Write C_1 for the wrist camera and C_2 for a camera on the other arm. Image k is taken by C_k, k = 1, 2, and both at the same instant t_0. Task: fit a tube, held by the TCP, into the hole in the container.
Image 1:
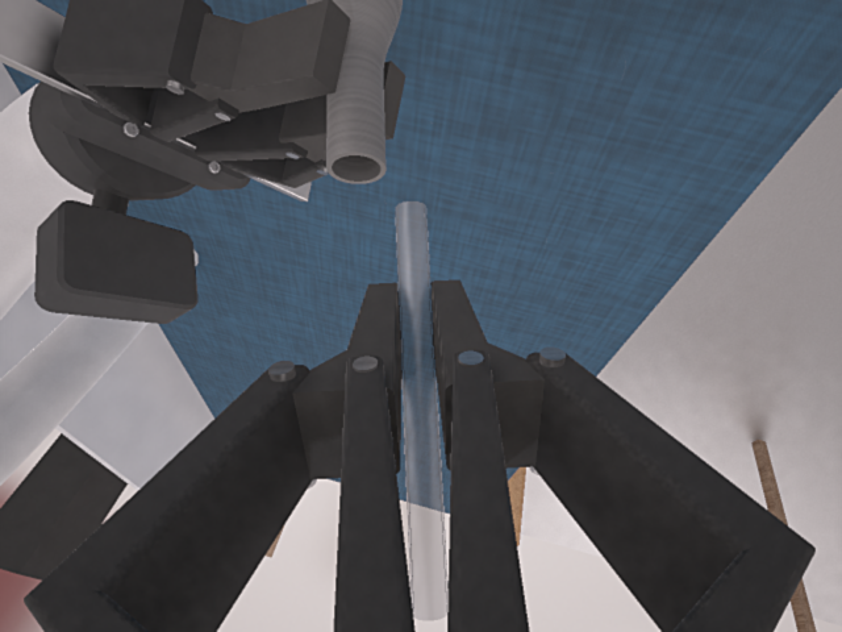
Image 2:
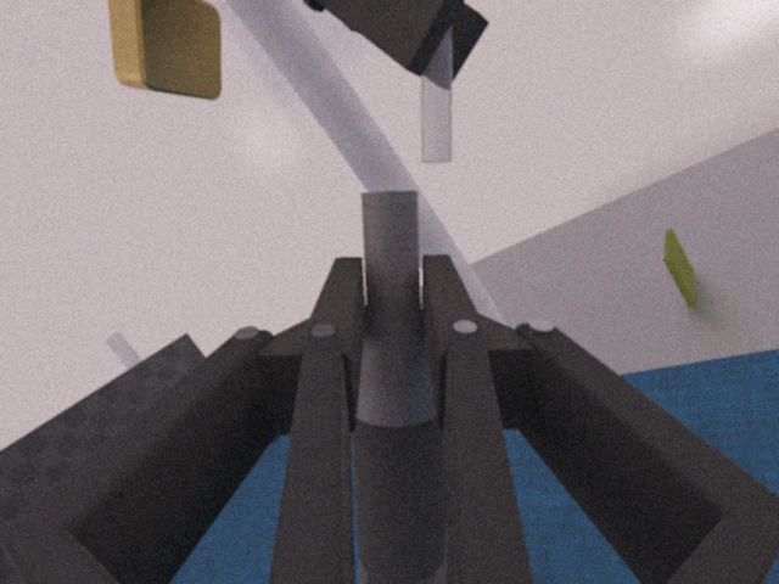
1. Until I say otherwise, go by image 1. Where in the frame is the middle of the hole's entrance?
[356, 169]
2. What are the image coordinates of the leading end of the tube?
[410, 208]
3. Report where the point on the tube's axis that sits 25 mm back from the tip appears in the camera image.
[414, 291]
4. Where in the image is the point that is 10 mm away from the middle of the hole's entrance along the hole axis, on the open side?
[356, 202]
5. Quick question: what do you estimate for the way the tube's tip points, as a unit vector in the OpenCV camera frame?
[-0.05, -0.97, 0.22]
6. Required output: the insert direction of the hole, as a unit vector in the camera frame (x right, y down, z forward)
[-0.05, -0.97, 0.23]
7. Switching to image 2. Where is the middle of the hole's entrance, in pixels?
[389, 192]
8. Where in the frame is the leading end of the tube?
[436, 161]
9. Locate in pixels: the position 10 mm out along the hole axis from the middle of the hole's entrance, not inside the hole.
[388, 155]
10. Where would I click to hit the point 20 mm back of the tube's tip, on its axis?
[436, 90]
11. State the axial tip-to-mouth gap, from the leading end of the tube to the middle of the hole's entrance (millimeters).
9
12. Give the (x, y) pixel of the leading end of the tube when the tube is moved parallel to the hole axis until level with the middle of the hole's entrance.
[437, 191]
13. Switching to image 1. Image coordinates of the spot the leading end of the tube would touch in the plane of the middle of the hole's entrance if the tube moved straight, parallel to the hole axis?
[409, 181]
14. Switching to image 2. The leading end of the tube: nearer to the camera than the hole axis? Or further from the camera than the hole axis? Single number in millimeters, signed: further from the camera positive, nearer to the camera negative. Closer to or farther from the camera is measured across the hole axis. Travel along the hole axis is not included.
9
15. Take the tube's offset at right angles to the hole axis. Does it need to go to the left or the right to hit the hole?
left
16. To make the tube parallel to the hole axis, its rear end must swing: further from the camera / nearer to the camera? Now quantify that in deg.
0°
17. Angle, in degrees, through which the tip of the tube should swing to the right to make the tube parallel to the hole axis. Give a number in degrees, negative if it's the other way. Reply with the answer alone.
0
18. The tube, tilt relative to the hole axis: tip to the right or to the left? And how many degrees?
0°
